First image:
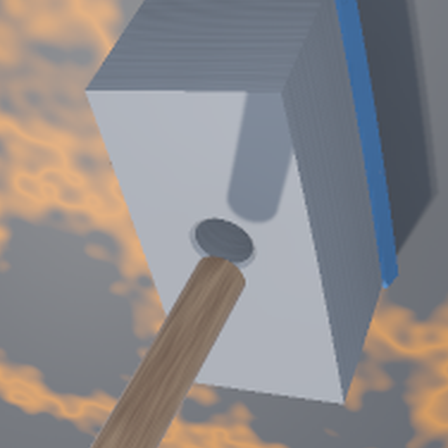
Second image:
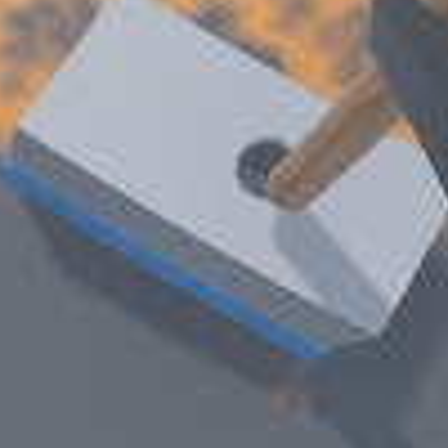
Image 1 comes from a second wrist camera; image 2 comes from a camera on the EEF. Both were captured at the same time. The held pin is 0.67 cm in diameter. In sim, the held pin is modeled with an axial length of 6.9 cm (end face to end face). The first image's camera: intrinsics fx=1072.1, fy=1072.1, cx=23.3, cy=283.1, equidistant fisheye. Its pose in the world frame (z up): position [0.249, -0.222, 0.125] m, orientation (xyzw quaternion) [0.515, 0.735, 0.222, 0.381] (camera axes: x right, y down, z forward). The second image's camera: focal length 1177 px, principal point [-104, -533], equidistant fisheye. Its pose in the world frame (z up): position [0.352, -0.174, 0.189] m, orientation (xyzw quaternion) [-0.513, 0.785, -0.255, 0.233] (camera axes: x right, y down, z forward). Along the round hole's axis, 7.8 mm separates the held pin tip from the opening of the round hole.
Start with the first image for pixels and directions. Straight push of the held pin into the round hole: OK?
Not yet. Tilt the held pin's tail end 4° right and 4° to the near side, pivoting on its tip. Shift the held pin 1.5 mm left and 4.1 mm to the far side. Then guide it straight in.
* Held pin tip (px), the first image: [222, 272]
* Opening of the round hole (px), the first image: [222, 244]
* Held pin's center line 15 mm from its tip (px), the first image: [172, 362]
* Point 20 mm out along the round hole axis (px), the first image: [170, 357]
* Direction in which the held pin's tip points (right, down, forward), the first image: [0.49, -0.72, 0.49]
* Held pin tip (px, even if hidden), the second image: [289, 188]
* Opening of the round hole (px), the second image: [269, 168]
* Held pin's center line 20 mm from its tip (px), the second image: [339, 140]
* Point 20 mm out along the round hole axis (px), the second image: [310, 135]
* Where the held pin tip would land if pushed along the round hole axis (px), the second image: [274, 199]
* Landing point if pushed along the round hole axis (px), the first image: [241, 230]

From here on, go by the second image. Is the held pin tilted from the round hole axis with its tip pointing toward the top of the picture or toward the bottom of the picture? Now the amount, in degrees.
5° down

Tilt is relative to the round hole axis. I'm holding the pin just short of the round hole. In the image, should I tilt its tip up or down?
Up
